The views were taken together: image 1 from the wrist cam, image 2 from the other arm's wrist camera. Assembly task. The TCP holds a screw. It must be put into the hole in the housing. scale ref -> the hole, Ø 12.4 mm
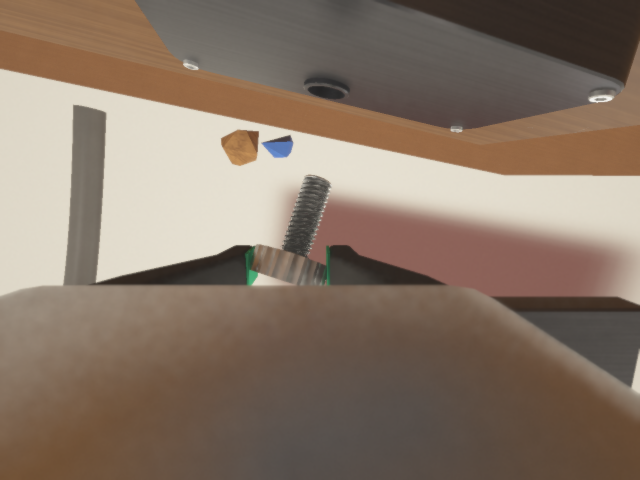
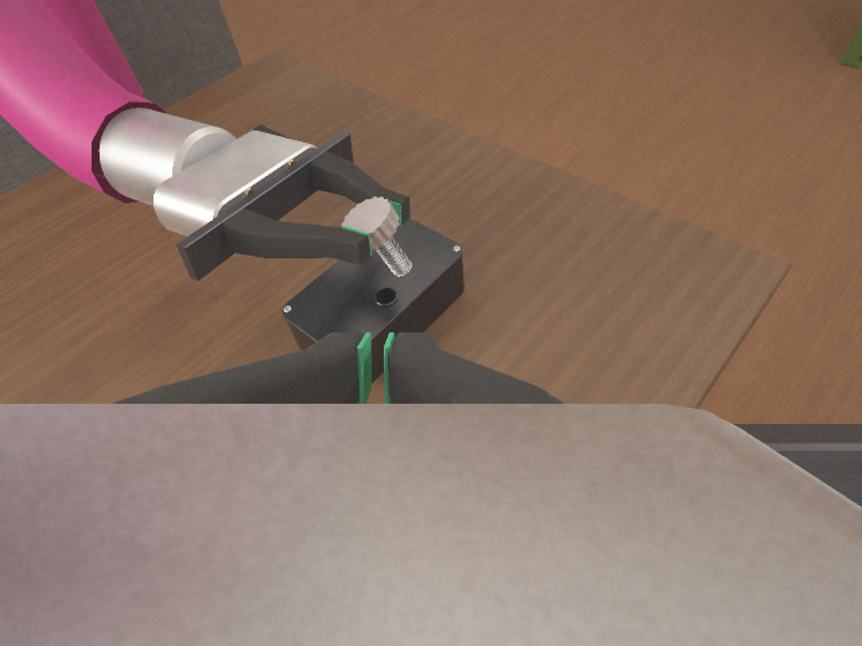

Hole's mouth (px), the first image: (326, 92)
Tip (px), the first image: (318, 181)
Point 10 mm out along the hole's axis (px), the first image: (321, 124)
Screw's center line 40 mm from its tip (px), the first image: (285, 279)
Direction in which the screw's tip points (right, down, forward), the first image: [0.30, -0.94, 0.14]
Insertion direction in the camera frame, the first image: [0.16, -0.97, -0.17]
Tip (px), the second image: (403, 268)
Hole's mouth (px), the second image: (386, 295)
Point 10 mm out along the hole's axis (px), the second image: (383, 284)
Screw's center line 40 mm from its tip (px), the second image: (365, 218)
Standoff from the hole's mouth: 28.0 mm
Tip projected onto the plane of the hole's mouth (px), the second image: (409, 301)
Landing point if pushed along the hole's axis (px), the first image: (330, 106)
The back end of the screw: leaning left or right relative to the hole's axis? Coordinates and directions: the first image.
Left
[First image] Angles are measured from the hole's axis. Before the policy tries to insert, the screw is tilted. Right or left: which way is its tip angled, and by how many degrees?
Right, 9 degrees
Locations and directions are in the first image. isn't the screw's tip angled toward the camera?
no
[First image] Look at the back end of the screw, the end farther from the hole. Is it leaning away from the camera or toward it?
Toward it
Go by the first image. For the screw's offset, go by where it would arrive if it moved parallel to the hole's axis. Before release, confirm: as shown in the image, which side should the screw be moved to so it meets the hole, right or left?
Left
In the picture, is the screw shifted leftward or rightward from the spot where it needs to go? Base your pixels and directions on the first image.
It's shifted rightward.
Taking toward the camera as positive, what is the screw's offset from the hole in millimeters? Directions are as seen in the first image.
-15.0 mm
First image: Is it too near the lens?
No
